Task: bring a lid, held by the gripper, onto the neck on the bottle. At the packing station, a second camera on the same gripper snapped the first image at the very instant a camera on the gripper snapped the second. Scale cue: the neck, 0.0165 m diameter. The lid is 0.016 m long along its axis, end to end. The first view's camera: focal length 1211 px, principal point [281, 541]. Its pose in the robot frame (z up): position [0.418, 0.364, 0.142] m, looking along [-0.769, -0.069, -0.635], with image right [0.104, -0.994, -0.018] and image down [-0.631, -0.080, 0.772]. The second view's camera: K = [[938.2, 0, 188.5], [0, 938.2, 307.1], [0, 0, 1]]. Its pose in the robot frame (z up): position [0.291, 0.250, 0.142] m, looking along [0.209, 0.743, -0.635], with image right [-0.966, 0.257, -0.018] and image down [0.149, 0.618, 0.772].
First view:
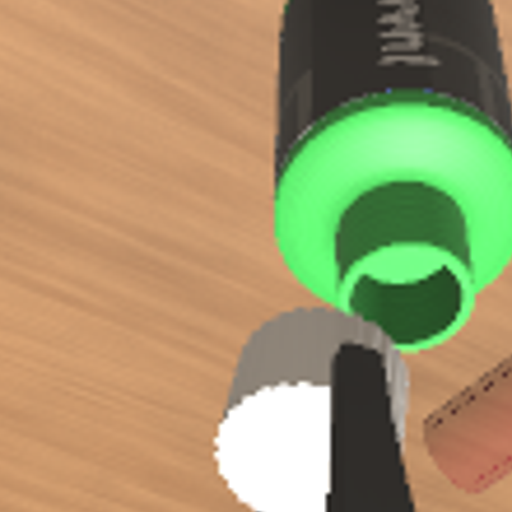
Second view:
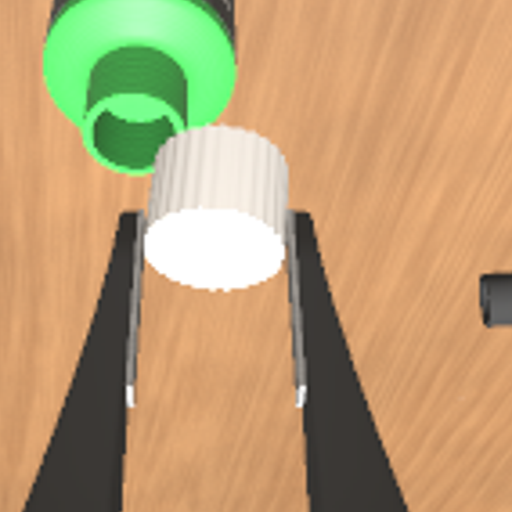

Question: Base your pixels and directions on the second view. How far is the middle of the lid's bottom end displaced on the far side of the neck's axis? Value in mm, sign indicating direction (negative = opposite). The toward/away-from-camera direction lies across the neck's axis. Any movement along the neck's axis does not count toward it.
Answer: 4.6
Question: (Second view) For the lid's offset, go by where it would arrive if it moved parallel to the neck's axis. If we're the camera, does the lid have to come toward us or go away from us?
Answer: toward us
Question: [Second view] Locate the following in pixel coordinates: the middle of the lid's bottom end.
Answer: [221, 171]
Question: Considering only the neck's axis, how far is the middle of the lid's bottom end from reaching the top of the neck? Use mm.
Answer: 1.9 mm
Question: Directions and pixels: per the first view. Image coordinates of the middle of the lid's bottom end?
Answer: [322, 380]
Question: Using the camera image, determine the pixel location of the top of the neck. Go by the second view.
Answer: [134, 137]
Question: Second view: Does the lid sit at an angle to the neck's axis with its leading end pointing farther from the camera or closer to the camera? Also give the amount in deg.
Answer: Closer, 9°
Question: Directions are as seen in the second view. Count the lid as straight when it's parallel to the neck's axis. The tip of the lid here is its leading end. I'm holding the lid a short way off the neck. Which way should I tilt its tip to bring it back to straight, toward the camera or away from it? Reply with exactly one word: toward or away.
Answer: away
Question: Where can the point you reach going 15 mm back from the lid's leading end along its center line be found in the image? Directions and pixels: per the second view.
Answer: [214, 247]
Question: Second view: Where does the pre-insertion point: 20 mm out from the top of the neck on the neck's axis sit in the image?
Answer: [126, 228]
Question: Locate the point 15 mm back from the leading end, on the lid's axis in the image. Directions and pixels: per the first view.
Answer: [308, 455]
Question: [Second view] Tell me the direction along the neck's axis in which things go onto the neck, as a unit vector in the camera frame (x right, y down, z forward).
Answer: [0.02, -0.77, 0.64]
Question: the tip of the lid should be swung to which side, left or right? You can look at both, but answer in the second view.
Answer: left
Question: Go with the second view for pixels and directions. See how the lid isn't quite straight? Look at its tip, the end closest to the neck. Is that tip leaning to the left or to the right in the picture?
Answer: Right
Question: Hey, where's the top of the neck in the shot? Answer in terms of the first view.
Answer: [405, 301]
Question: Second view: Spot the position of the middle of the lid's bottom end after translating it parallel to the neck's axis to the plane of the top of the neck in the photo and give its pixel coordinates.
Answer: [220, 162]
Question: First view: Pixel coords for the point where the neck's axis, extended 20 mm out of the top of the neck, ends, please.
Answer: [414, 419]
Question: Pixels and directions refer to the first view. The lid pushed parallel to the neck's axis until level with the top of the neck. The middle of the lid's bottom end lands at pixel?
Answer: [322, 369]
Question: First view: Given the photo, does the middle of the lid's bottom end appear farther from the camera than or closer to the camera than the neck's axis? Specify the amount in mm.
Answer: Farther, 10.3 mm
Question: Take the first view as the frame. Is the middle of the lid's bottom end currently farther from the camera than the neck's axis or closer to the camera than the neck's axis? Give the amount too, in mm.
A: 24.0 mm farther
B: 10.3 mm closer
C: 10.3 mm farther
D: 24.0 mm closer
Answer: C
